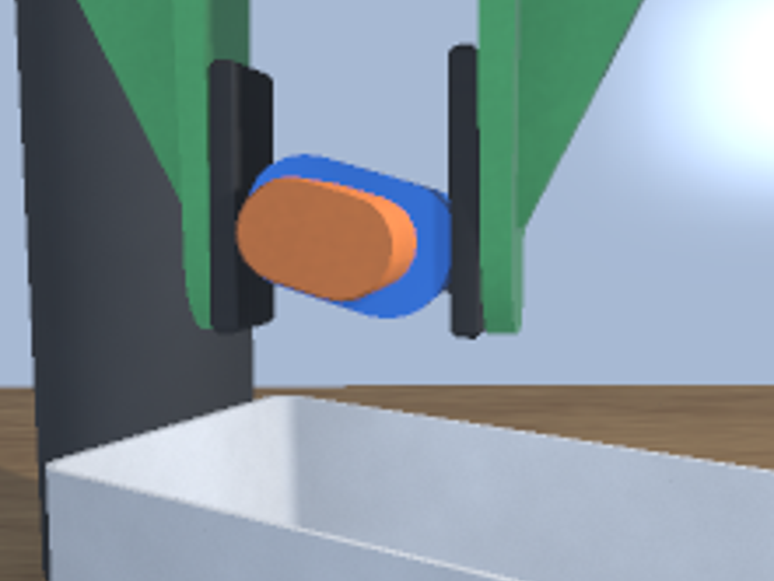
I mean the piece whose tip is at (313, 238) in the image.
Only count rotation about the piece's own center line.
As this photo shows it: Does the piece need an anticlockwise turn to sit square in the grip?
Yes
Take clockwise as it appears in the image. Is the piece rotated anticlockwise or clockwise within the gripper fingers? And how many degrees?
18° clockwise
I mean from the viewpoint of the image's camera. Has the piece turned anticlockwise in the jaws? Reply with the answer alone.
No
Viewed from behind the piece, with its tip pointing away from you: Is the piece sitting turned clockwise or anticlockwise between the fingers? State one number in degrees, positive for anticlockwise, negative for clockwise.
+18
